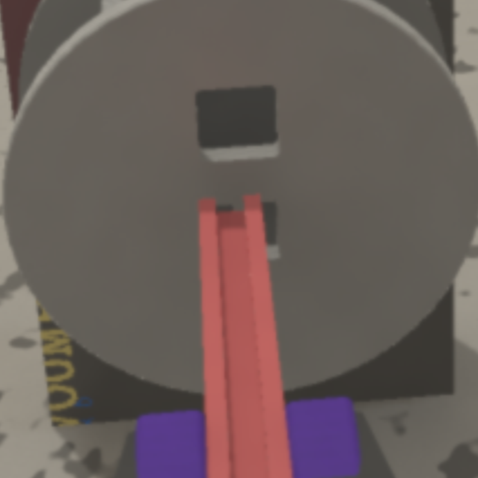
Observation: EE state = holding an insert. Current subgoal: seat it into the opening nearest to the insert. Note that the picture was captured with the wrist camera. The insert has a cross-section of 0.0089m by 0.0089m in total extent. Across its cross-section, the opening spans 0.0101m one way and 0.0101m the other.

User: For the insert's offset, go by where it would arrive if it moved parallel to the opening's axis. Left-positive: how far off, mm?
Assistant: 1.8 mm
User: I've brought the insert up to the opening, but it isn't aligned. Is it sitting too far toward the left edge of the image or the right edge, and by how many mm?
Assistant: The left edge, 1.8 mm
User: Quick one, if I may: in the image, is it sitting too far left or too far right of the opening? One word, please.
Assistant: left
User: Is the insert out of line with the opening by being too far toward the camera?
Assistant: Yes
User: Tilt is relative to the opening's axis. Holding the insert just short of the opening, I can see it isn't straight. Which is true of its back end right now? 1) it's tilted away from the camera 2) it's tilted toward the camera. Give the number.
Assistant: 2
